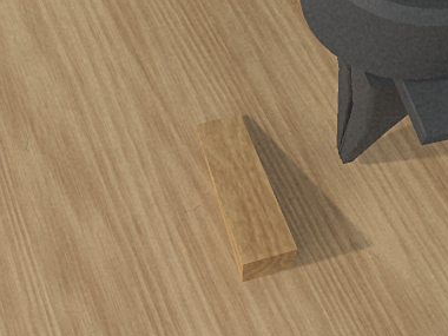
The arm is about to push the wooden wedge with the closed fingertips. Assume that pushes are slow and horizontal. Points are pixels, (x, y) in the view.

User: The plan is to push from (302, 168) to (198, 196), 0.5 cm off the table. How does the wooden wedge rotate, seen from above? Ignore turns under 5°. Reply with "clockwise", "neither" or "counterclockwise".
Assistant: counterclockwise
